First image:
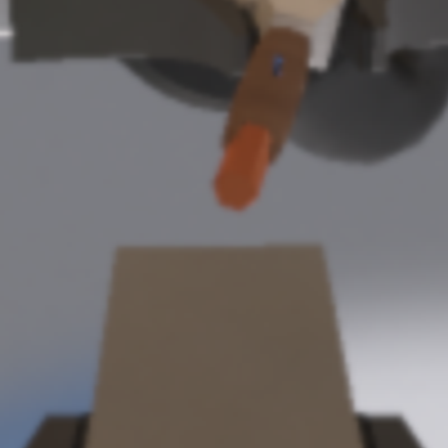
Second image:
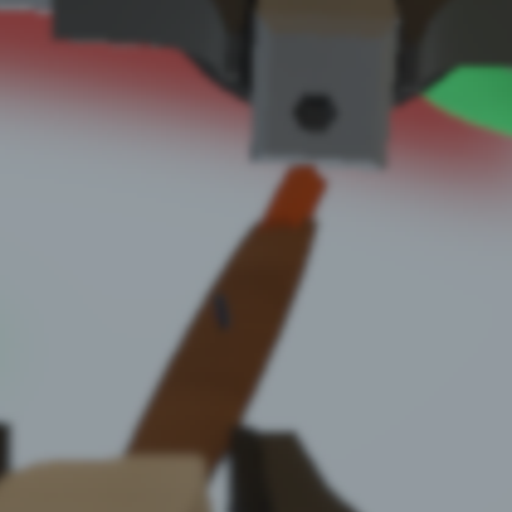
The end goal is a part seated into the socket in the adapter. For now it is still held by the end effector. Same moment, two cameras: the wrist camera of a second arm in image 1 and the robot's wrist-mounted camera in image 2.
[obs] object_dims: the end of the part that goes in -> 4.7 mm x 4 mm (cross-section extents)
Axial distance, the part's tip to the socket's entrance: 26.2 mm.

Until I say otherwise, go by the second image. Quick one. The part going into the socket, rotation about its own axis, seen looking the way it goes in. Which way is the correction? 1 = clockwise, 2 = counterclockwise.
1

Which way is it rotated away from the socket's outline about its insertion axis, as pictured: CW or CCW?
CCW

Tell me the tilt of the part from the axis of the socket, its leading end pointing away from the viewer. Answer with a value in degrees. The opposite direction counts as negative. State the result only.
1.2

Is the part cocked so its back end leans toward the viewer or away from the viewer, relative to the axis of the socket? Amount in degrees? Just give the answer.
1.2 degrees toward

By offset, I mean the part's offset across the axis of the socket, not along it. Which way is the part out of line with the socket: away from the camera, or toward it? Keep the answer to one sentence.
It is out of line toward the camera.

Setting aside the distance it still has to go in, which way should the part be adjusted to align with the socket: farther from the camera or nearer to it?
Farther

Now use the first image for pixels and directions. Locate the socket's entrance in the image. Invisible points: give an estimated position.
(228, 359)

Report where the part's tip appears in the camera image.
(234, 191)

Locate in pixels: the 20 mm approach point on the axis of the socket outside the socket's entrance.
(224, 244)

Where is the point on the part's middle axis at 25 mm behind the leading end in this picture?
(266, 101)

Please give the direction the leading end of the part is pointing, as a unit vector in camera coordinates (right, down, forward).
[-0.15, 0.34, -0.93]

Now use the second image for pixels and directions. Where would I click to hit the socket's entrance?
(315, 112)

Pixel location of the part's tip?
(304, 184)

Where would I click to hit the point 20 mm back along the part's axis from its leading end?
(259, 277)

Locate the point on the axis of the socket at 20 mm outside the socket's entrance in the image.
(314, 184)

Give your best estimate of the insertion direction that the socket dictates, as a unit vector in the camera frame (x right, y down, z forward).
[0.13, -0.31, 0.94]

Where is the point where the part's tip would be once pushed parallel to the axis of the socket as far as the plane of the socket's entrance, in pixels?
(306, 90)

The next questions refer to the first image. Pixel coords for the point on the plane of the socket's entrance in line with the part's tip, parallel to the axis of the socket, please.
(242, 330)

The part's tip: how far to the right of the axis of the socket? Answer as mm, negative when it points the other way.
1
